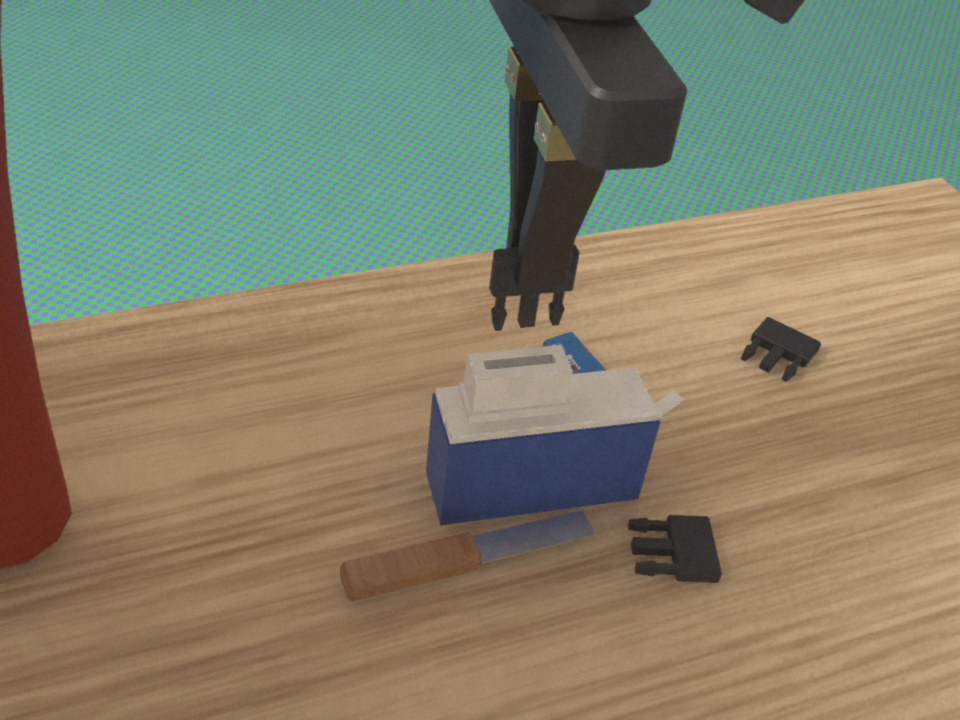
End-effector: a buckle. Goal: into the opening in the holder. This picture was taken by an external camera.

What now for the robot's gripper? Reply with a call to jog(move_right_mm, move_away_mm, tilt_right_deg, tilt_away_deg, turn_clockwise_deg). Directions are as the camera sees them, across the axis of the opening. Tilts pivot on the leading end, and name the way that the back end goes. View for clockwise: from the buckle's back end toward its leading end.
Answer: jog(0.0, 0.0, 0, 0, 0)
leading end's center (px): (525, 324)
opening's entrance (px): (519, 361)
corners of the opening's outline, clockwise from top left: (482, 361), (552, 354), (556, 362), (486, 369)
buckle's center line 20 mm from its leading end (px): (530, 292)
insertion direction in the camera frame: [-0.08, 0.73, 0.67]
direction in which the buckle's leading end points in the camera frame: [-0.08, 0.73, 0.67]
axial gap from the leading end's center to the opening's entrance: 25.1 mm
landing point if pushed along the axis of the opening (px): (519, 361)
